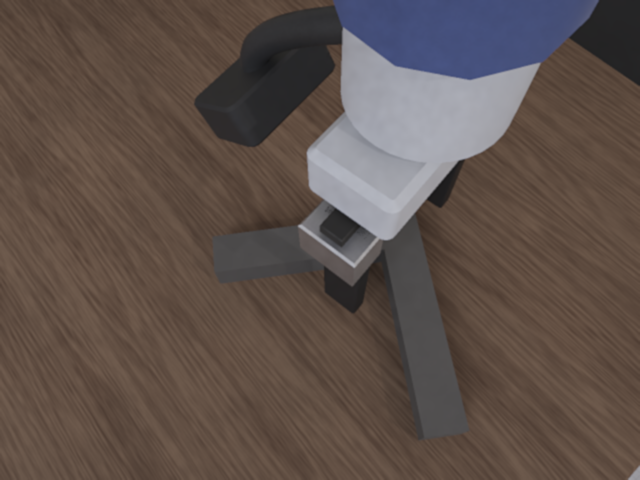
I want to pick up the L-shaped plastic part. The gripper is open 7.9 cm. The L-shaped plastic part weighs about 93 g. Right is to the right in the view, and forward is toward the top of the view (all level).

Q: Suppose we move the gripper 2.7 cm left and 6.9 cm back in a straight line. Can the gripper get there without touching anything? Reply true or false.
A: false
